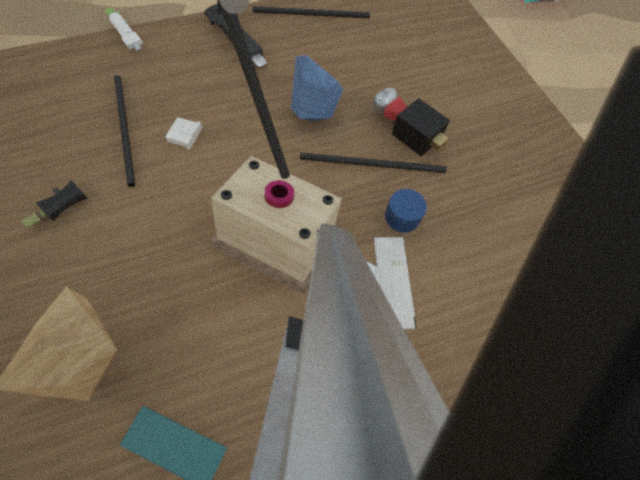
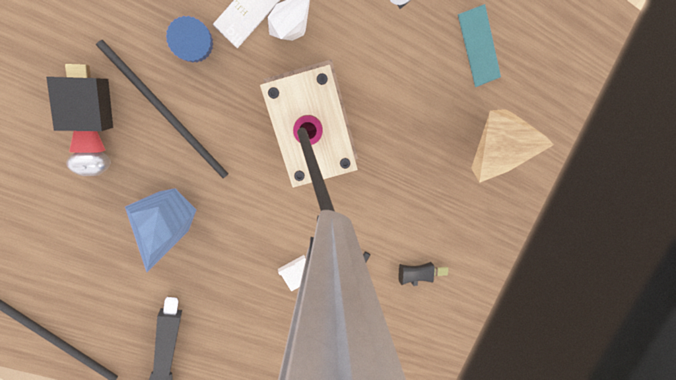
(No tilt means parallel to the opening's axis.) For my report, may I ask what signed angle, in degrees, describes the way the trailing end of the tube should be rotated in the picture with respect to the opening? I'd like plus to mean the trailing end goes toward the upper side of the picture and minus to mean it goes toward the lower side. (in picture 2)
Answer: +14°

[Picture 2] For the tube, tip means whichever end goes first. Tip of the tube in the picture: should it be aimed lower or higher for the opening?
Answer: lower

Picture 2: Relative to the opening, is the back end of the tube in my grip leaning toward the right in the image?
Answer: Yes

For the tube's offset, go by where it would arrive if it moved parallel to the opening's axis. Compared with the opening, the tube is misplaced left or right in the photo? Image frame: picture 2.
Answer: Left

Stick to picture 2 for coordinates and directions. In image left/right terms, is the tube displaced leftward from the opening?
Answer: Yes

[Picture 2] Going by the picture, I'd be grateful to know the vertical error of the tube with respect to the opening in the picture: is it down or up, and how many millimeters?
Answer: Up, 0.9 mm

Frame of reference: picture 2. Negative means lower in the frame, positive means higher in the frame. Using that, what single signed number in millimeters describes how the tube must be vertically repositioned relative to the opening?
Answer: -0.9 mm

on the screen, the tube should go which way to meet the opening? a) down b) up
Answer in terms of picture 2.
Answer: a
